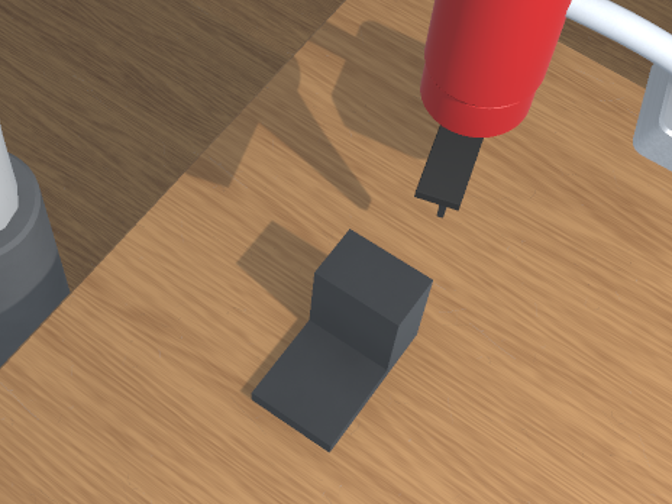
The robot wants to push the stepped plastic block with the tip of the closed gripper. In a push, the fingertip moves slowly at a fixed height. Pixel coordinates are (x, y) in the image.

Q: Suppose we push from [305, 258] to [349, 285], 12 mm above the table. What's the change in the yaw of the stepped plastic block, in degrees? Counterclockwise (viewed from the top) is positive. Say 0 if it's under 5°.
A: -10
